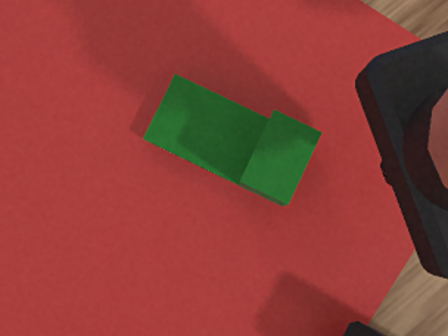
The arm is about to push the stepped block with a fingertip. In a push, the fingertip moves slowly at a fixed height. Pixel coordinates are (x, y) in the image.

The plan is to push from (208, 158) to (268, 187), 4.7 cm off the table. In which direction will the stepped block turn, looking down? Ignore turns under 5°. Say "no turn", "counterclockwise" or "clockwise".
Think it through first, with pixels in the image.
In the image, it goes mostly right.
The center of mass is at (254, 150). Projected to the push's height, it's at (256, 146).
The push's line passes below the center of mass.
Pushing right, below the center of mass, turns it counterclockwise.
Answer: counterclockwise
